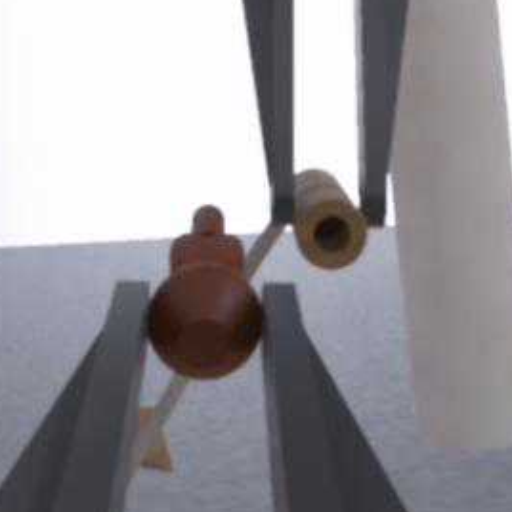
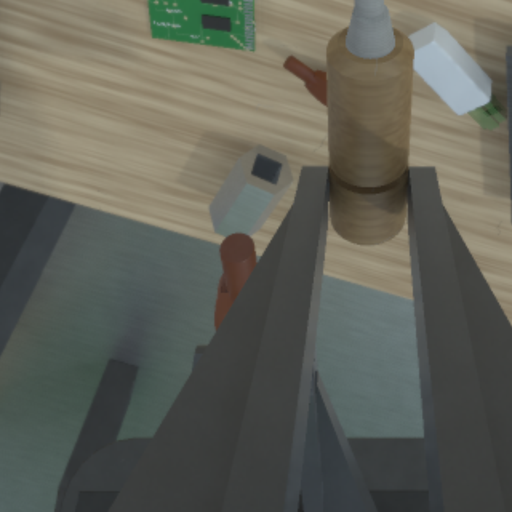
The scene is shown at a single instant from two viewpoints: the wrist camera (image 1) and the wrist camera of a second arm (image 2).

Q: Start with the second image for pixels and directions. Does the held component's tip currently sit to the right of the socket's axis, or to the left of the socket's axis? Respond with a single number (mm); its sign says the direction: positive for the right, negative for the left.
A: -23.5
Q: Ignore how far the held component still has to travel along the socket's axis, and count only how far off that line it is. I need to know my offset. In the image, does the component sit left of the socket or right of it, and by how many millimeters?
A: Left of it, 23.5 mm
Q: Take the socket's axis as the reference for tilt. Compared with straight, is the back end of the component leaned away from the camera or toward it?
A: Away from the camera
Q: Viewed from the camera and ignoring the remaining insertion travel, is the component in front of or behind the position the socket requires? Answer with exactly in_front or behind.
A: in_front
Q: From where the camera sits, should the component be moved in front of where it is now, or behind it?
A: behind
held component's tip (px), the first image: (208, 219)
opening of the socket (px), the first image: (332, 234)
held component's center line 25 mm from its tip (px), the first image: (206, 269)
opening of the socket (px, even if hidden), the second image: (368, 215)
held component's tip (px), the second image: (237, 247)
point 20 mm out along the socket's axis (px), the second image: (367, 284)
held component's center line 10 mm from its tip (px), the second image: (241, 276)
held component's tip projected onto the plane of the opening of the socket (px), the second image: (235, 230)
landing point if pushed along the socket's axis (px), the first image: (208, 214)
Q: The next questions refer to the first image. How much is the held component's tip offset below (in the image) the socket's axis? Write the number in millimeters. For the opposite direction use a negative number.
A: -4.1
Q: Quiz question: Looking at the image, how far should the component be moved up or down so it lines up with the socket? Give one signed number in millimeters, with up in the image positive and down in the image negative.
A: -4.1 mm
